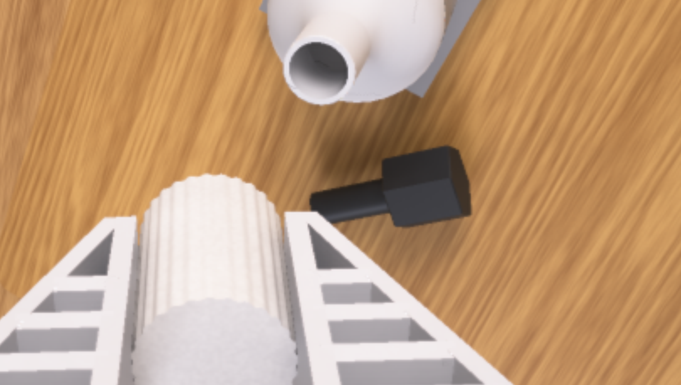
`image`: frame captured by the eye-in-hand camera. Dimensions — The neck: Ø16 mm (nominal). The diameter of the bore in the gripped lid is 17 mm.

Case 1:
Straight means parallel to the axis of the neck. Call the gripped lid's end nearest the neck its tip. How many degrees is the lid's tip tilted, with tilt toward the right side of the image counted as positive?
-19°

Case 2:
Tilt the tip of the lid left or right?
Right

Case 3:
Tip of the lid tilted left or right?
Left

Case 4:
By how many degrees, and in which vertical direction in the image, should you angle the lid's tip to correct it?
5° down

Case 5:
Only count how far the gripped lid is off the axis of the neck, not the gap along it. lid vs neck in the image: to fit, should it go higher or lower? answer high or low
low
